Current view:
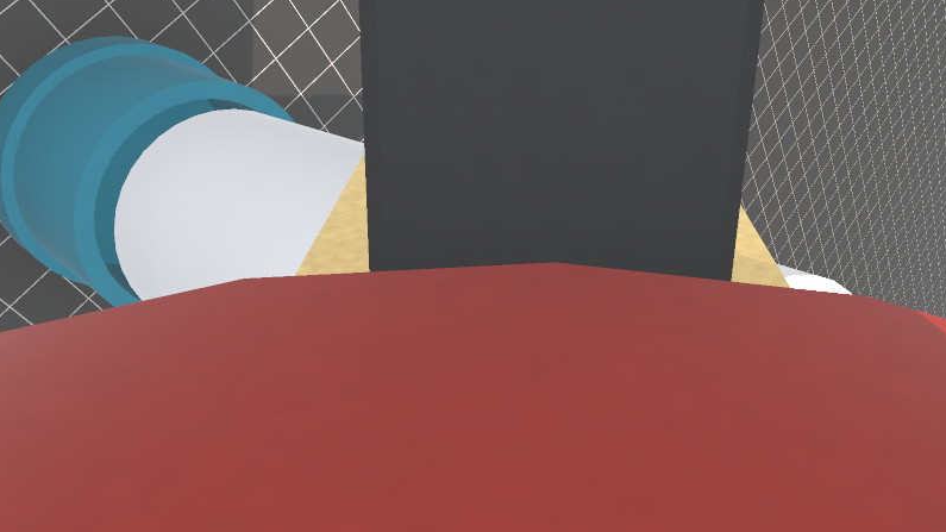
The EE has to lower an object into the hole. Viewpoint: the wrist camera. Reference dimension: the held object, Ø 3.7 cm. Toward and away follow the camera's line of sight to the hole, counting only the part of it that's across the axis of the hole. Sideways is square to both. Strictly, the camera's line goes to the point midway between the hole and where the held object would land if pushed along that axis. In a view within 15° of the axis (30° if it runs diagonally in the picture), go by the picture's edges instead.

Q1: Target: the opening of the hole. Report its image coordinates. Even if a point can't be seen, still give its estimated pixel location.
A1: [206, 207]

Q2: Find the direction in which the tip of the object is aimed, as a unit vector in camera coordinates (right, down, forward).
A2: [-0.64, -0.21, 0.74]

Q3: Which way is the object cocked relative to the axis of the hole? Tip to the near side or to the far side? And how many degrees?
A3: Far side, 7°

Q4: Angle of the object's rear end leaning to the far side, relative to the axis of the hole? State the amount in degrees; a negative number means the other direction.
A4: -7

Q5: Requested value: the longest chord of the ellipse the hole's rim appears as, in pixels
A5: 223 px

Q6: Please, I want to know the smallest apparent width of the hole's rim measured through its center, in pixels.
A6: 193 px

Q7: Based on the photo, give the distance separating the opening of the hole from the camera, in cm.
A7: 16.5 cm

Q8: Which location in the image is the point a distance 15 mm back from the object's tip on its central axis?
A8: [271, 242]

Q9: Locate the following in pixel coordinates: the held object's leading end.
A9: [231, 221]

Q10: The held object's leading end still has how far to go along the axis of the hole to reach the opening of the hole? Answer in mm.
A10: 9 mm

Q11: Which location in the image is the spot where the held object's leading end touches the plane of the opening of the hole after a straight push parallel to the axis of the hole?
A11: [206, 207]

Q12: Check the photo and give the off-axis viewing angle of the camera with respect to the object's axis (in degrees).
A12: 27°
